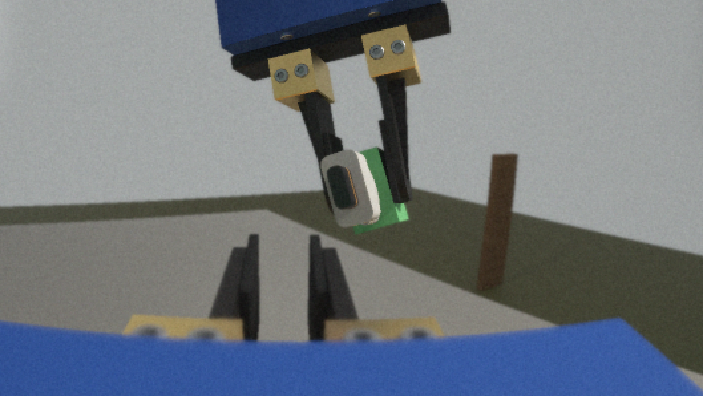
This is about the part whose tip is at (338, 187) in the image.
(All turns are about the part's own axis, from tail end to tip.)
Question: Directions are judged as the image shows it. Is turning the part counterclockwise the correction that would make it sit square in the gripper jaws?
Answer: no
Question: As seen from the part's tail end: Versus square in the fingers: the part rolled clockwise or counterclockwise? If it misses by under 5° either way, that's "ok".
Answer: clockwise
